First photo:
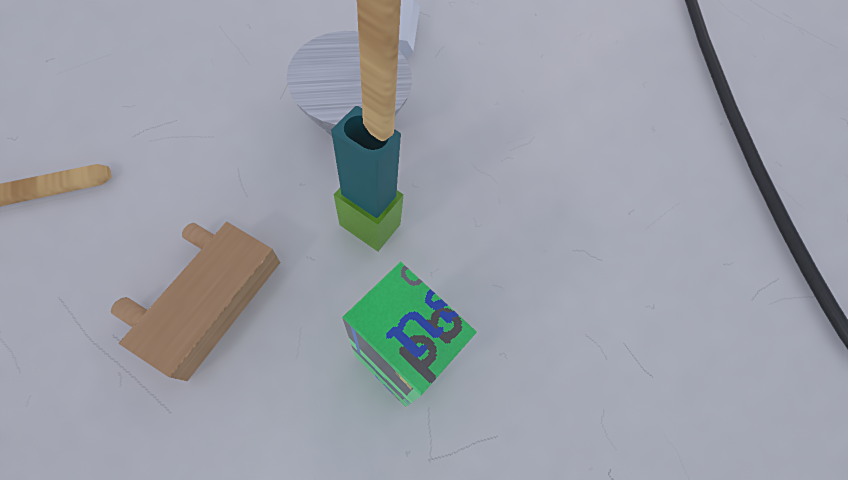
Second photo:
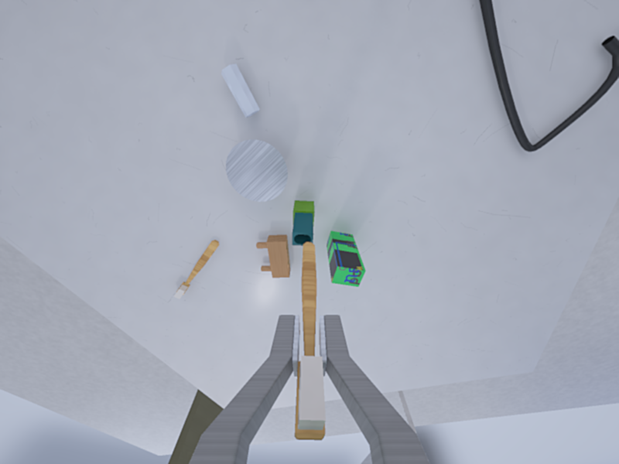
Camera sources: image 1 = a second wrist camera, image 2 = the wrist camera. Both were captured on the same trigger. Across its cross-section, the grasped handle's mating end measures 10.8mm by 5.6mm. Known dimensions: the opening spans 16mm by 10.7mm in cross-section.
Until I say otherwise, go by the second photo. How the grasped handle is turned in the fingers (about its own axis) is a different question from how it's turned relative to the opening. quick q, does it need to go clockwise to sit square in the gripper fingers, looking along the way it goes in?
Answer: no

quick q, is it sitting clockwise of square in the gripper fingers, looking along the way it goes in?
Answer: yes

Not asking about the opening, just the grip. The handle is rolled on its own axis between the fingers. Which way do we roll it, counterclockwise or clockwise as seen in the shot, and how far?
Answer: Counterclockwise, 5°

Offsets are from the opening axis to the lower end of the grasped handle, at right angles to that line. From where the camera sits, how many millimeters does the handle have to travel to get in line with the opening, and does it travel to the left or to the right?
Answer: 5.9 mm, to the left

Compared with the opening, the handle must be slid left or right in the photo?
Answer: Left

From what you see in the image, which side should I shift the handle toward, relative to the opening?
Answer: The left

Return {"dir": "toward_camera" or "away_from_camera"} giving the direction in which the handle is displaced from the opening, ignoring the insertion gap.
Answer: {"dir": "away_from_camera"}
